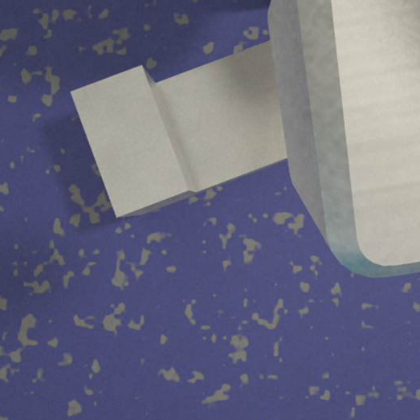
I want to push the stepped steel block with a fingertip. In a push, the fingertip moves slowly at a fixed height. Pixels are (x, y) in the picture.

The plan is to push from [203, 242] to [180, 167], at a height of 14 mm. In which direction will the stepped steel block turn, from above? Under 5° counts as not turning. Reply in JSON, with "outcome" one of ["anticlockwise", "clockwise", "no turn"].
{"outcome": "clockwise"}
